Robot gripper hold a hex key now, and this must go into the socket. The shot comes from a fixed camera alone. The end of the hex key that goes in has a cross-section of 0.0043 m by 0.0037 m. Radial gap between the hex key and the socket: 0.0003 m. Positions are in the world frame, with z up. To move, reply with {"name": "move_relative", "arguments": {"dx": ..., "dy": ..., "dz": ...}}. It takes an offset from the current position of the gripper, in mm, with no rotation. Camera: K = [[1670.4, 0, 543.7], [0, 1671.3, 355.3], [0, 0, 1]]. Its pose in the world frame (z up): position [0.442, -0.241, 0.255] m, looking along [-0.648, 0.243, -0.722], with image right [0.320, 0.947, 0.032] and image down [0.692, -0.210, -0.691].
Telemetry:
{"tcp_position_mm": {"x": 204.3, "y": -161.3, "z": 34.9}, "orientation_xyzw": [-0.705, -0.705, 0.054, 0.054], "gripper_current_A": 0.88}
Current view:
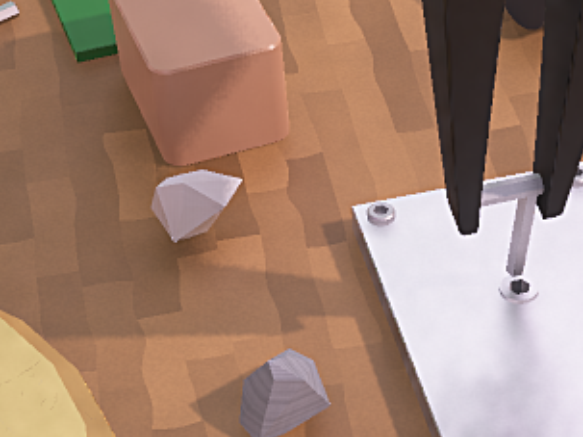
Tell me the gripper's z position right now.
34.9 mm
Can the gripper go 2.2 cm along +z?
{"name": "move_relative", "arguments": {"dx": 0.0, "dy": 0.0, "dz": 22.0}}
